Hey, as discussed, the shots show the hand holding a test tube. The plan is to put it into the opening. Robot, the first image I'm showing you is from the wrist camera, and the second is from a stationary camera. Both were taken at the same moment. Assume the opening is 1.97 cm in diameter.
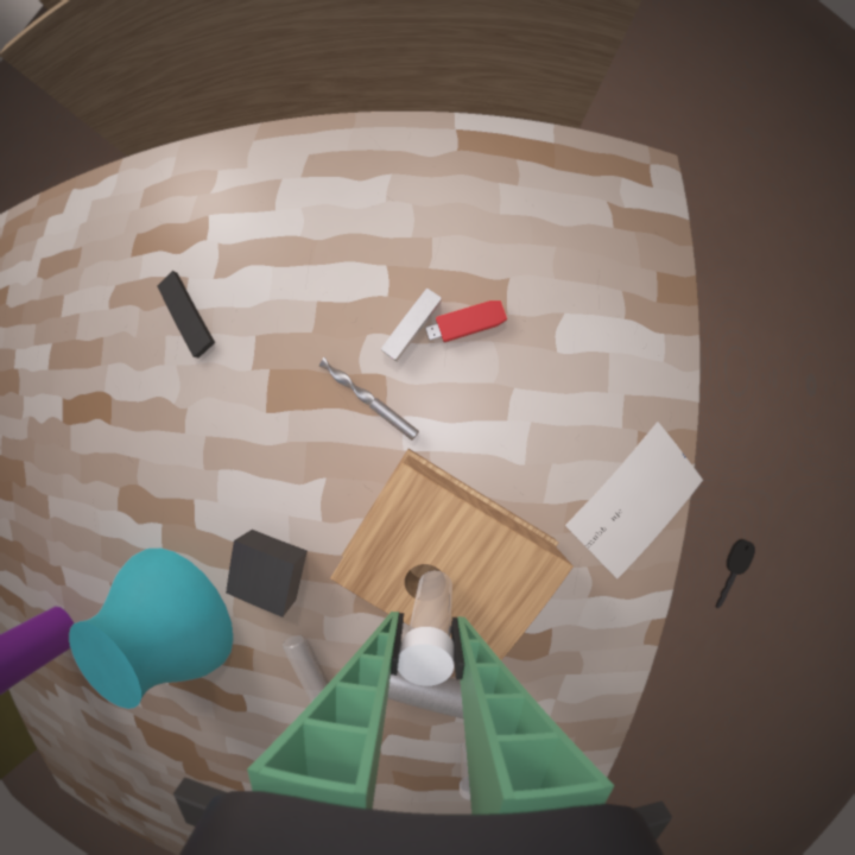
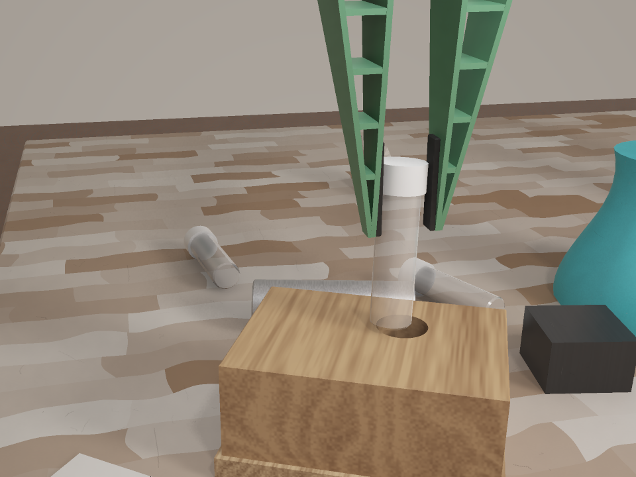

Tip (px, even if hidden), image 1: (435, 584)
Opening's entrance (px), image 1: (425, 583)
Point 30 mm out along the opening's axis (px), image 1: (422, 612)
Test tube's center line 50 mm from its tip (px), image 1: (427, 646)
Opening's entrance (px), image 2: (402, 326)
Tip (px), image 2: (390, 322)
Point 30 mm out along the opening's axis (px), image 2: (406, 252)
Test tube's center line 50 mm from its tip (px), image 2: (399, 192)
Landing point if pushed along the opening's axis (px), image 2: (390, 328)
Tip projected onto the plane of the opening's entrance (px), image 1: (435, 582)

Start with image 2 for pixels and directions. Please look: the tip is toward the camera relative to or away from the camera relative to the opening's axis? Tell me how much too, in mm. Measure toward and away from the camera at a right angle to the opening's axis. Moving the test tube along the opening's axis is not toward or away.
Toward, 2 mm

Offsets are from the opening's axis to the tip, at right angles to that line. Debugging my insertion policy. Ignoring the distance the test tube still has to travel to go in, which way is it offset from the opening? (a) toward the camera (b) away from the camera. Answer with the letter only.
a

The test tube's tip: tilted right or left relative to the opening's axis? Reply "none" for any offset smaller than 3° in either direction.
none

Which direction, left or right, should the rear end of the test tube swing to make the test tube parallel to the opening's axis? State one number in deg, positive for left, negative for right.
1

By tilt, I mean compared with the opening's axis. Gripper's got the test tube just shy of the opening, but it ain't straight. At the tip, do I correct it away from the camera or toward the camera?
Away

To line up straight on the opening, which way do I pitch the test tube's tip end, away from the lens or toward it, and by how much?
Away from the lens, 4°
